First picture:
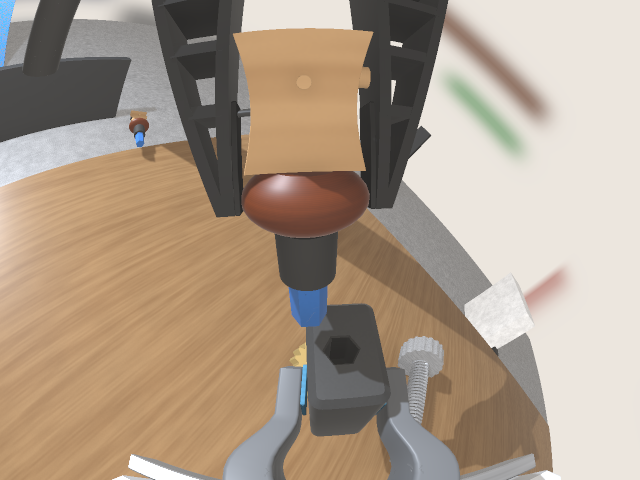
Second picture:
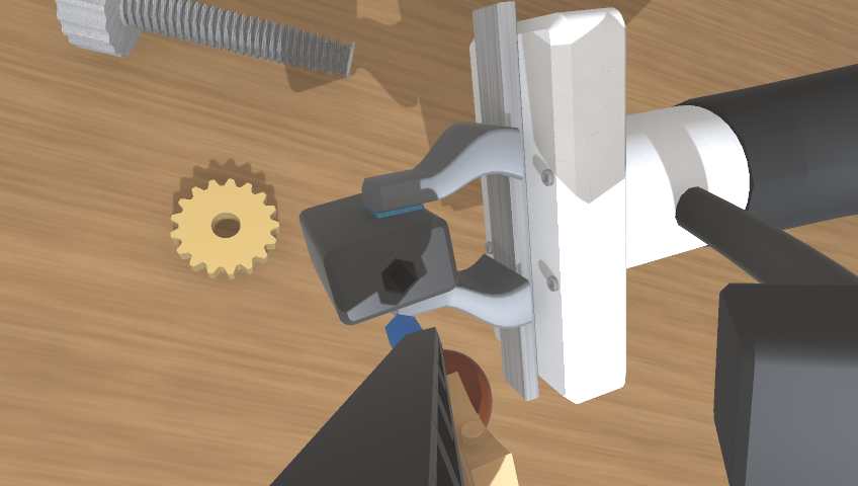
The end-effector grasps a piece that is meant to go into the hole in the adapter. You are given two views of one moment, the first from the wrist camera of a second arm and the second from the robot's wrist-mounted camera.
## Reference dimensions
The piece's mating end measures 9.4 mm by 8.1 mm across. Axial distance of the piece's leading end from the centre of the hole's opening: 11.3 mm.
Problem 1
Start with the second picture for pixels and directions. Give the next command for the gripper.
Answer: Tilt the piece's rear end 3° right, pivoting on its tip. Move the piece 3.2 mm right and 10.1 mm up in the image. Then guide it straight in.
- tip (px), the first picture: (309, 315)
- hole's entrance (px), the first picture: (341, 349)
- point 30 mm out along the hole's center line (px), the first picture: (353, 282)
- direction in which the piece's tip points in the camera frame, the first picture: [0.00, 0.82, 0.58]
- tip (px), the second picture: (401, 328)
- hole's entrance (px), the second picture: (399, 277)
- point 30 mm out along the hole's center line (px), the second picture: (439, 319)
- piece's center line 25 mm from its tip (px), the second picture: (429, 378)
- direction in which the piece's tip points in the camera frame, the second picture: [-0.29, -0.29, 0.91]
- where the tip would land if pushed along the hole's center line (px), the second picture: (389, 312)
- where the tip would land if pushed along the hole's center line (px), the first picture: (309, 336)
